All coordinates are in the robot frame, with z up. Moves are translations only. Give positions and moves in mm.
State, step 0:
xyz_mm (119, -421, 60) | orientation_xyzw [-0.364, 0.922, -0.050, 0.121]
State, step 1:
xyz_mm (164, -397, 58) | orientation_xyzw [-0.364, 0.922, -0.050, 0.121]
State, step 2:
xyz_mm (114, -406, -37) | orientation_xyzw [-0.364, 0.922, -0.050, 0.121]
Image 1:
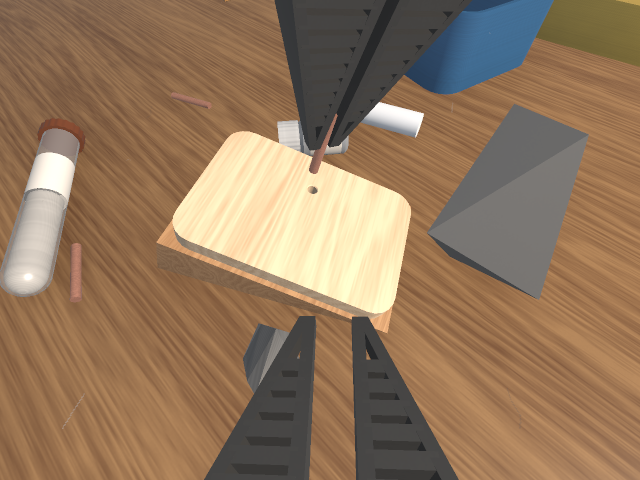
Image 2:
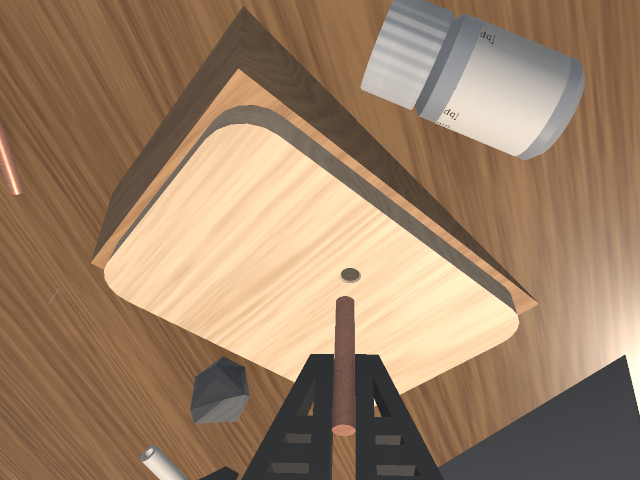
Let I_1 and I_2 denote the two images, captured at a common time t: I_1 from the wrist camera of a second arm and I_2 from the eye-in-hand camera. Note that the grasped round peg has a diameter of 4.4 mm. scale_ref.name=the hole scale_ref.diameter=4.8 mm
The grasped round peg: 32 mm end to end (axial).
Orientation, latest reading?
[-0.364, 0.922, -0.050, 0.121]

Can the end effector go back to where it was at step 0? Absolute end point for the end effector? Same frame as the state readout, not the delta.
(119, -421, 60)

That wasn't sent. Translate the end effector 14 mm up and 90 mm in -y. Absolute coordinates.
(114, -496, -23)
